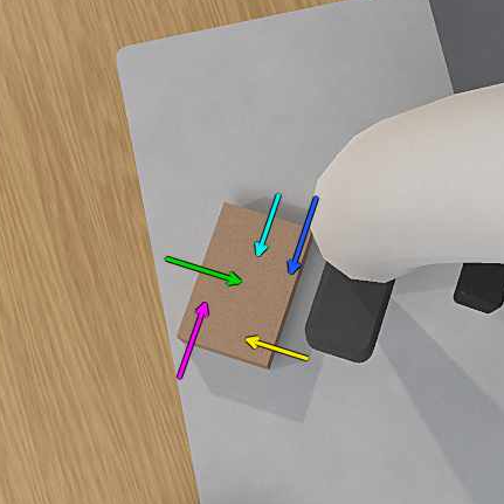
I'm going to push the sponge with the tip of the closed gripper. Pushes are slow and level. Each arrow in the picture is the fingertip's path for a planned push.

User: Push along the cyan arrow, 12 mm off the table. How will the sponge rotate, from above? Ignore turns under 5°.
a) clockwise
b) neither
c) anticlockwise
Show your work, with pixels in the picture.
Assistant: The push goes from (278, 195) to (258, 253).
In the picture, it goes mostly down.
The center of mass is at (246, 286).
The push's line passes through the center of mass.
Pushing down, through the center of mass, slides it with almost no turn.
Answer: b
